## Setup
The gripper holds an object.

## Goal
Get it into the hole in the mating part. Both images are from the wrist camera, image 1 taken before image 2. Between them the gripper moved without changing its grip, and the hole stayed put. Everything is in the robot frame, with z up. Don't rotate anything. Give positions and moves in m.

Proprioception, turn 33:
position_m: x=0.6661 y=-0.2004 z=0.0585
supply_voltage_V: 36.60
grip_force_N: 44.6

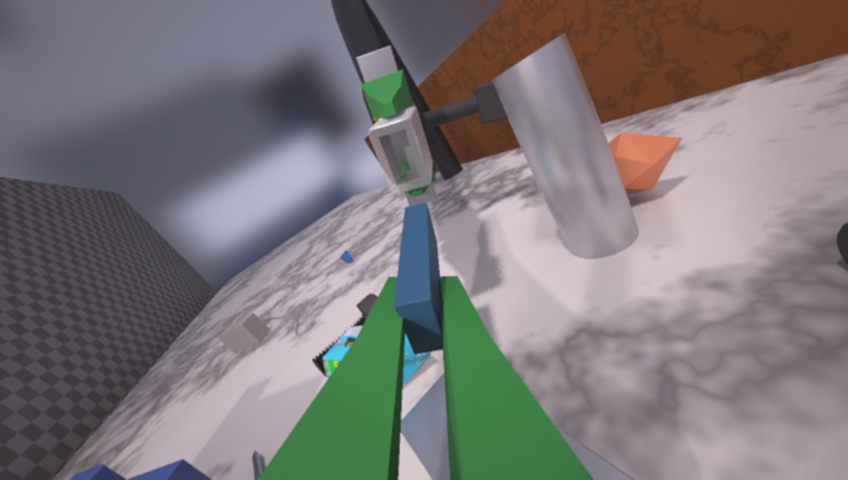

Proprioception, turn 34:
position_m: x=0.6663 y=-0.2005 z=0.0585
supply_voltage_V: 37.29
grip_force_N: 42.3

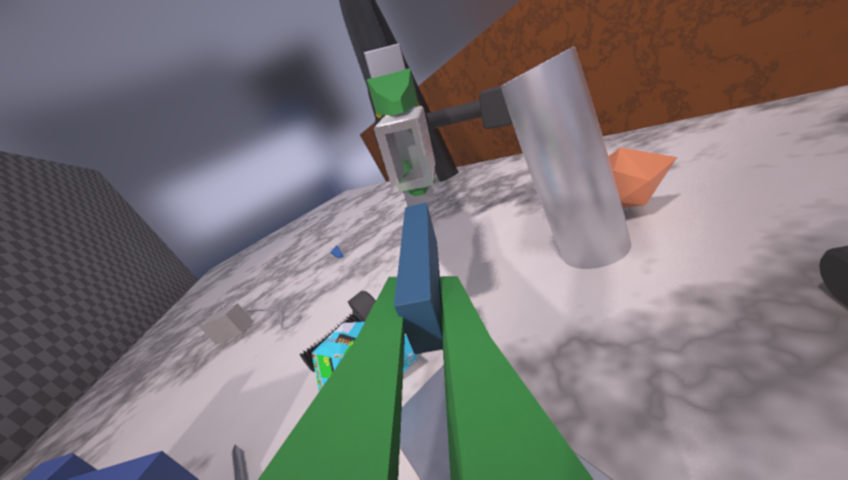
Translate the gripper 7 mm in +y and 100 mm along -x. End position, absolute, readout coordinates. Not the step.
x=0.5663 y=-0.1935 z=0.0585

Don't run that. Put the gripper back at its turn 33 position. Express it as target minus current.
x=-0.0002 y=0.0001 z=0.0000

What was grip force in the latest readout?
42.3 N
